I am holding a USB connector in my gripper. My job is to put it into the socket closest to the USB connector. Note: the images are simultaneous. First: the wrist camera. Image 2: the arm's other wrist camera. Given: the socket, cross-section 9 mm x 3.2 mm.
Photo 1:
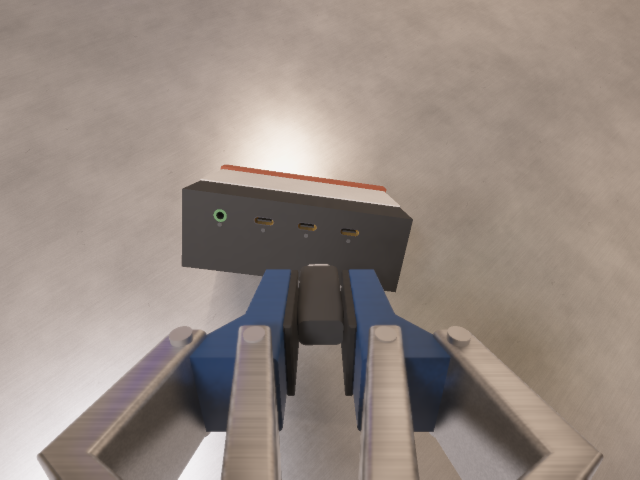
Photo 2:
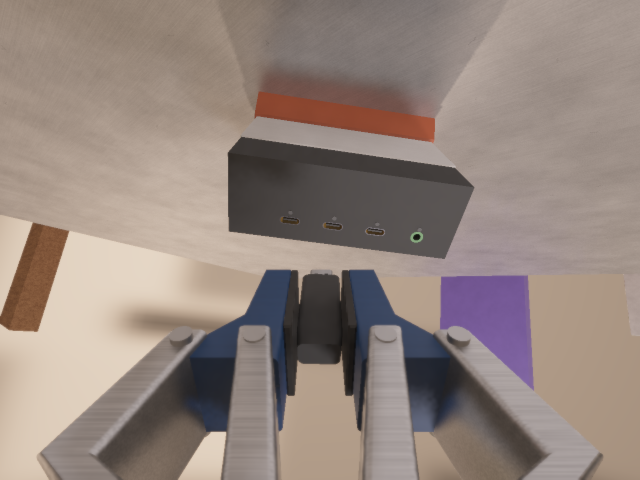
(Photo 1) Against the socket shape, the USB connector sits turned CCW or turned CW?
CCW

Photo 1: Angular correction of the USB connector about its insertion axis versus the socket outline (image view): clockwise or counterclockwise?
clockwise

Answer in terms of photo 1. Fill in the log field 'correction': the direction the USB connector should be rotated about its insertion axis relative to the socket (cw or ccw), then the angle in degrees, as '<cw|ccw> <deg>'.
cw 8.0

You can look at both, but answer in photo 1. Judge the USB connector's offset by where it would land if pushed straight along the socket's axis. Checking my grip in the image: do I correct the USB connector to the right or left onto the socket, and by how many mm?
Left, 5 mm

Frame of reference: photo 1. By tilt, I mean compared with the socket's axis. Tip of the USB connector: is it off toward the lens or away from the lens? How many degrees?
Toward the lens, 2.7°

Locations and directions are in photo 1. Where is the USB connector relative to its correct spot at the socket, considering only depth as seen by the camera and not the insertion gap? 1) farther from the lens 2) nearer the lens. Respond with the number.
1
